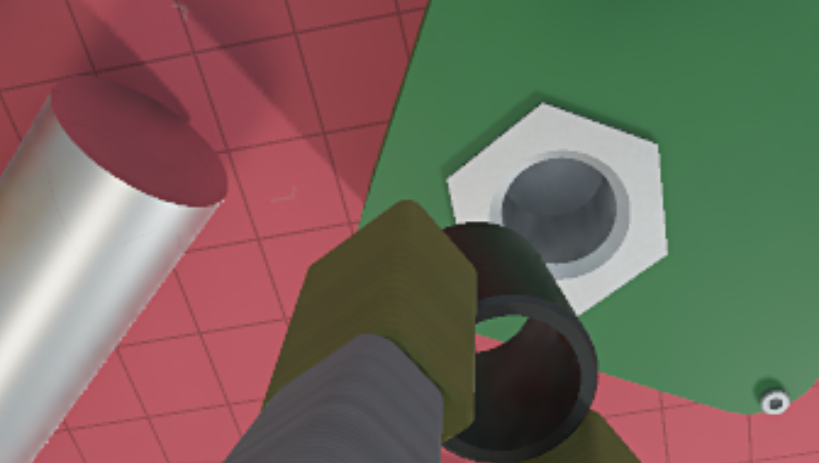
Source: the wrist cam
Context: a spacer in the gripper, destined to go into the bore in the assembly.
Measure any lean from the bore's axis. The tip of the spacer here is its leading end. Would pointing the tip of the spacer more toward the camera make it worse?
No
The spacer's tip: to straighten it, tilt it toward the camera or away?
Toward, by 6.6°.
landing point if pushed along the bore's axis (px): [476, 164]
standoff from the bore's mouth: 42.2 mm
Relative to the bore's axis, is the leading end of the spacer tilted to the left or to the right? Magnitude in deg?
left, 9.3°
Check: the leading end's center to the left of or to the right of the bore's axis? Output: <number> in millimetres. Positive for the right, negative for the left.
-12.6
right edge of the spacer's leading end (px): [549, 285]
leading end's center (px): [473, 296]
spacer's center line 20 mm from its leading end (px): [501, 369]
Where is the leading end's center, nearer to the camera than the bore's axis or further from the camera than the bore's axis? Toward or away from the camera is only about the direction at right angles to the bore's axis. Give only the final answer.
nearer
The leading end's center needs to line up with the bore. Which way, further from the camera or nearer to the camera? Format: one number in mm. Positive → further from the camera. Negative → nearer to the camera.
10.3
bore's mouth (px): [559, 217]
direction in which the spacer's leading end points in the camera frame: [-0.15, -0.40, 0.90]
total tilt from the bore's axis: 11.4°
